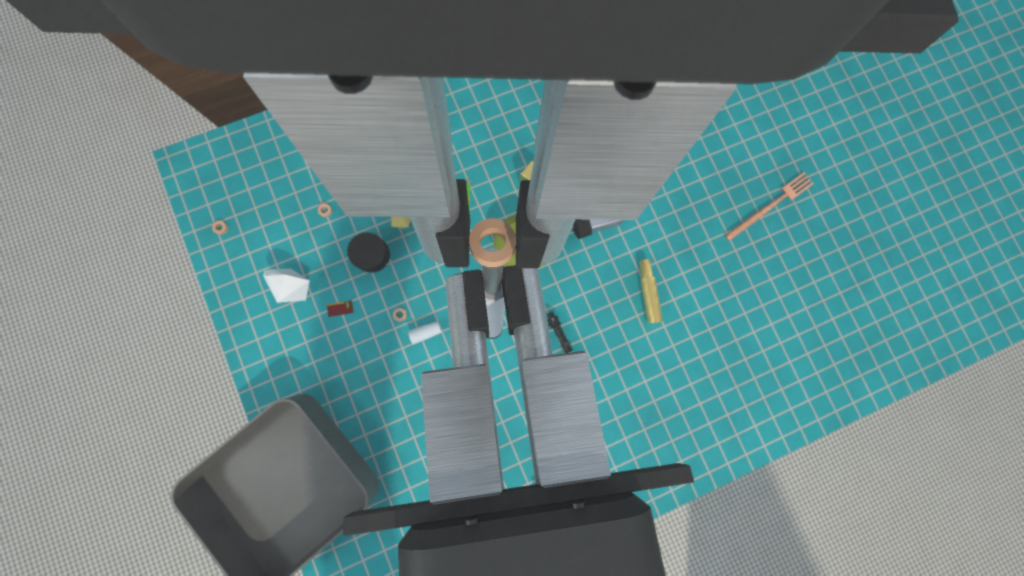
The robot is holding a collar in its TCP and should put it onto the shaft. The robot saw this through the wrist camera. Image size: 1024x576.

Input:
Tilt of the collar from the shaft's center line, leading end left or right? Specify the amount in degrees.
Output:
0 degrees
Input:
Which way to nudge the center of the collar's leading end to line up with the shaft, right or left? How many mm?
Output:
0.0 mm
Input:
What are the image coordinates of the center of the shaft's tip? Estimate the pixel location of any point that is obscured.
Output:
[492, 258]
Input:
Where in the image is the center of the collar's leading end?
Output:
[492, 246]
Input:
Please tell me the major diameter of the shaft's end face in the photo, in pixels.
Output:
22
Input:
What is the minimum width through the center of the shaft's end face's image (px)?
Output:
21
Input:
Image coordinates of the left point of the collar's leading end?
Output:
[470, 245]
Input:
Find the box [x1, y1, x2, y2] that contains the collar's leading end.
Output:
[470, 225, 515, 267]
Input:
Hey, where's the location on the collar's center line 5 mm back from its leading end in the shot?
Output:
[492, 240]
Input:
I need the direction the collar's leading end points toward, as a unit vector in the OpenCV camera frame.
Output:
[-0.03, 0.28, 0.96]
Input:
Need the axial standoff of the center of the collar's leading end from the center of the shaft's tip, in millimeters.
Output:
11.9
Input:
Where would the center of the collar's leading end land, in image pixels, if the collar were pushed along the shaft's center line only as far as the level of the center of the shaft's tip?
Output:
[492, 258]
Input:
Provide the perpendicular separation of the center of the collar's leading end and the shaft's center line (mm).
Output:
0.0
